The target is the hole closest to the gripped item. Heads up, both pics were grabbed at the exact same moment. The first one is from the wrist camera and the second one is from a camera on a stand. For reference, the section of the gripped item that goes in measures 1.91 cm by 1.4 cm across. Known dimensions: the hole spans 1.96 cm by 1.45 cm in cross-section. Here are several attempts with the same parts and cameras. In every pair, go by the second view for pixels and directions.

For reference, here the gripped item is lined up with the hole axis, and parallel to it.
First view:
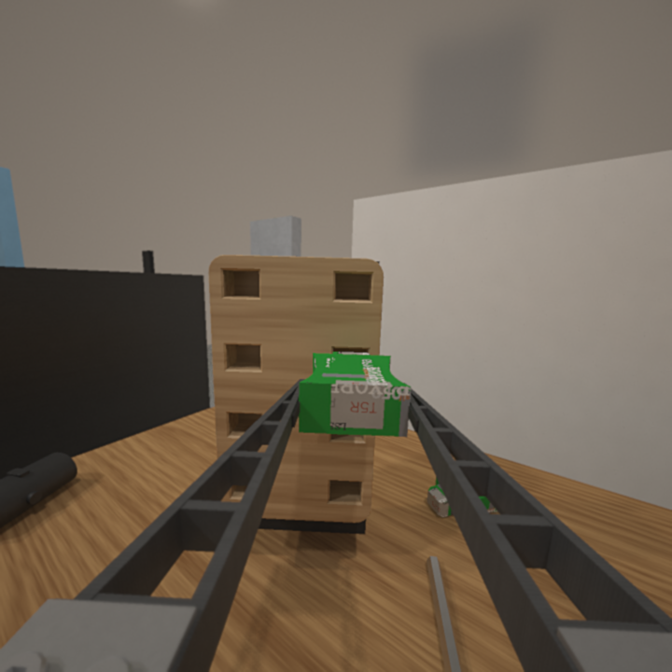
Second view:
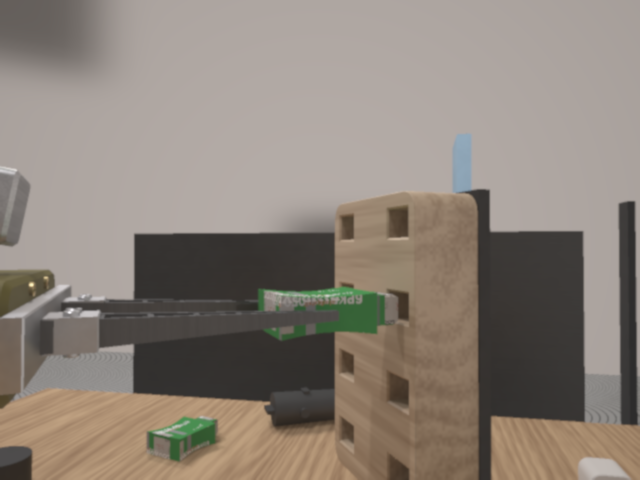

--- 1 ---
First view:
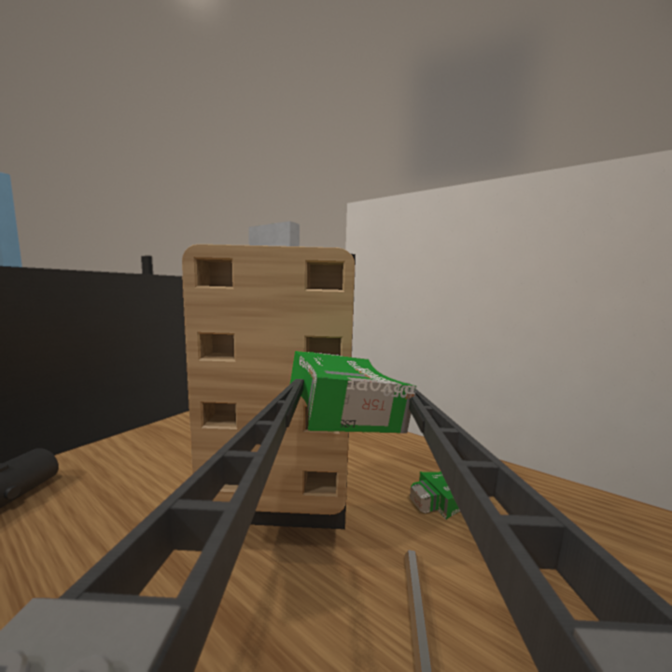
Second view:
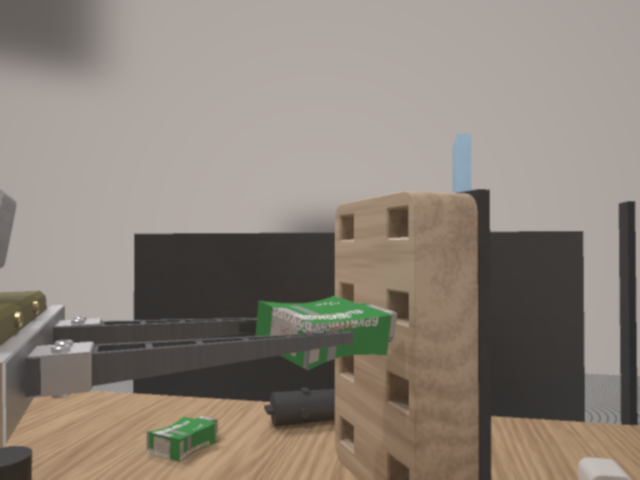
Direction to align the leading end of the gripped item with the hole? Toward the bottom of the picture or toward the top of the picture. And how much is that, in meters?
Up, 0.0065 m
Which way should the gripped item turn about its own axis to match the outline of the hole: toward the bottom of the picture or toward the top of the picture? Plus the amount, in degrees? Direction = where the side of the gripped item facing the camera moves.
Up, 8°

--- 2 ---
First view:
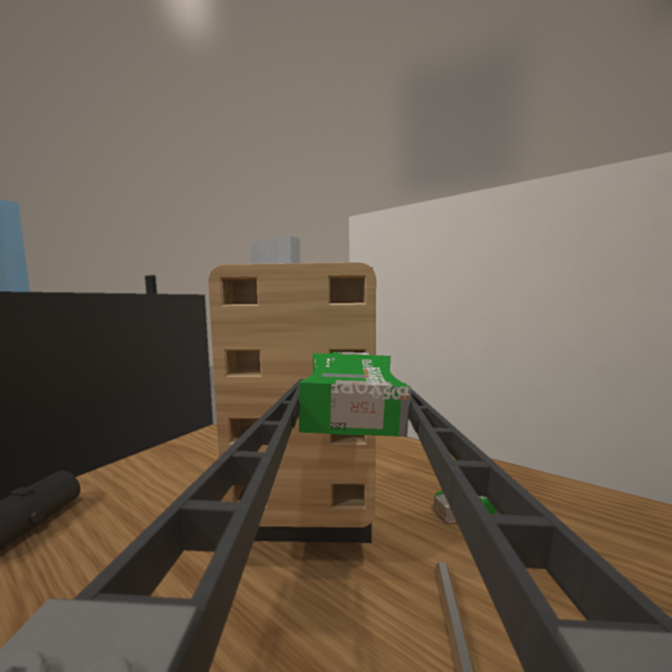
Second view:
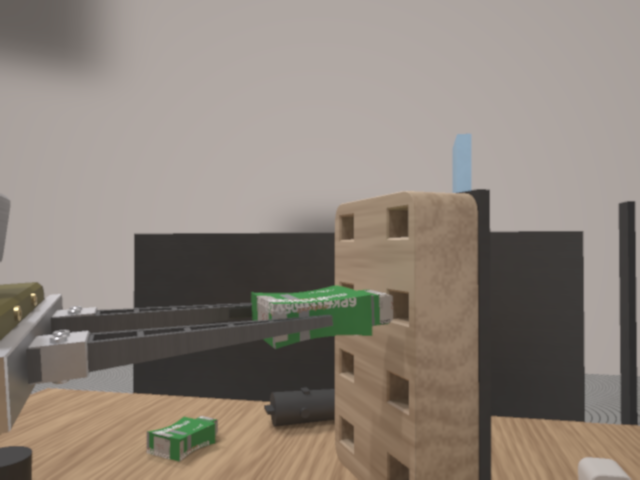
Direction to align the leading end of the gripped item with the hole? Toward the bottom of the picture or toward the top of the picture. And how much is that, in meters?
Down, 0.0010 m
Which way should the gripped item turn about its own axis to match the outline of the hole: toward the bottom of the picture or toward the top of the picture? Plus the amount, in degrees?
Up, 2°
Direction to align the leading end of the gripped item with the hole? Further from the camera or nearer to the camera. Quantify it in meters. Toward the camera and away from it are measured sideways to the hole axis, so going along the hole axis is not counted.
Further, 0.0016 m

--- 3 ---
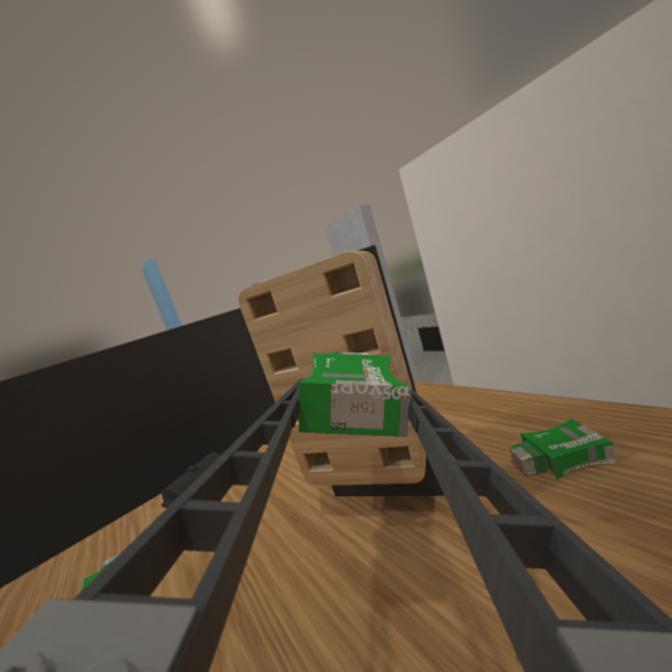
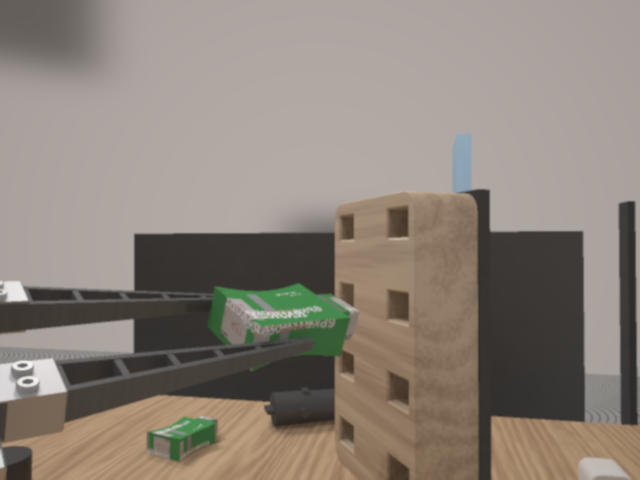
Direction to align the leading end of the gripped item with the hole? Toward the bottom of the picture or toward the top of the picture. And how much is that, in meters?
Up, 0.0029 m
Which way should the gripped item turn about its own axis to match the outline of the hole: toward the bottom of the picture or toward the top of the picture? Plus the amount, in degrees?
Up, 19°
